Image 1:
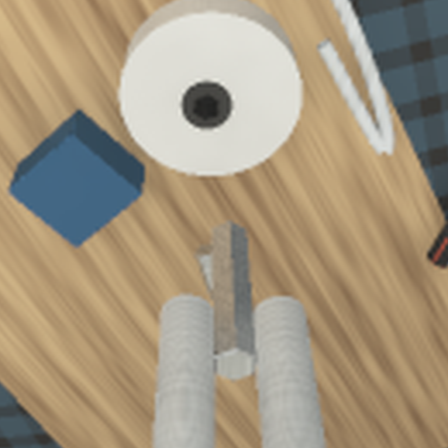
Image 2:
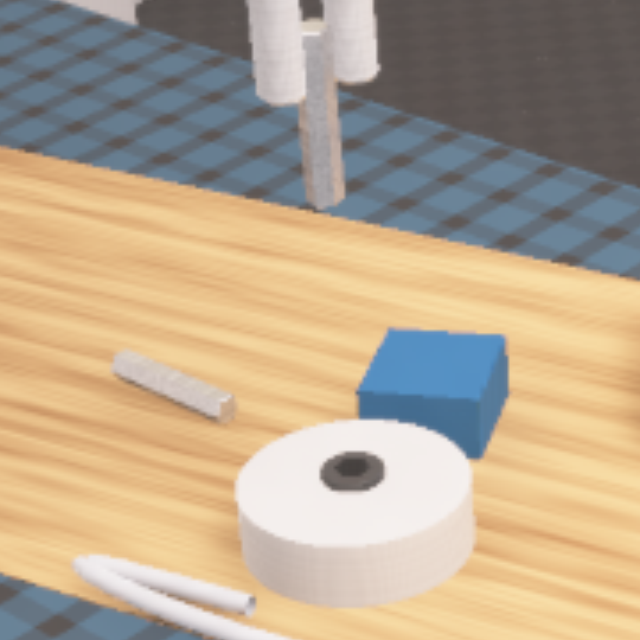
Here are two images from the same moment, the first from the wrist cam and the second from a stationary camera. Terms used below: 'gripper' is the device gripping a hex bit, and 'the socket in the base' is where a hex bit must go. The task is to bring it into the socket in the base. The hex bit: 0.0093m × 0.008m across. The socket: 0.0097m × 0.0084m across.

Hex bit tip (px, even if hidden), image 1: x=228, y=235
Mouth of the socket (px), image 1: x=206, y=107
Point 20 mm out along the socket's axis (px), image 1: x=207, y=137
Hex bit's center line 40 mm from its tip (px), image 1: x=234, y=351
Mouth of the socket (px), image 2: x=352, y=467
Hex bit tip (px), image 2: x=325, y=200
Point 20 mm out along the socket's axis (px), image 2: x=346, y=399
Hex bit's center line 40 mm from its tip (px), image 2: x=312, y=44
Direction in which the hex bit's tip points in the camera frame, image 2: [0.09, 0.85, 0.51]
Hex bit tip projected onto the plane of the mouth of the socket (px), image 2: x=350, y=485
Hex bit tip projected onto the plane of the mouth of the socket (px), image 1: x=221, y=88

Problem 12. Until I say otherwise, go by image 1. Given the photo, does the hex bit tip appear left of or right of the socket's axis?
Right

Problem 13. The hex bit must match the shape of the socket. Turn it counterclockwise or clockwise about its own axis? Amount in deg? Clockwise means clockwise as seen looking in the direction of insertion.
Unclear from this view: somewhere between 17.0° clockwise and 15.0° counterclockwise. A closer look or another angle would help.

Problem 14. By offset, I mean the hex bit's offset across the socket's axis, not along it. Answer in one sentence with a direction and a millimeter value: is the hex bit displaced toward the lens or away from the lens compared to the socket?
It is displaced 6.8 mm toward the lens.

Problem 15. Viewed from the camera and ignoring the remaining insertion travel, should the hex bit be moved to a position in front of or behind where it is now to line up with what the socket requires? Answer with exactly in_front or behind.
behind

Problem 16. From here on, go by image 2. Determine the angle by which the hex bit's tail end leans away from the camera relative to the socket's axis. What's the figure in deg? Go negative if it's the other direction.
0.0

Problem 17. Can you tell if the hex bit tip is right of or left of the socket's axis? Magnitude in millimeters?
Left, 0.9 mm
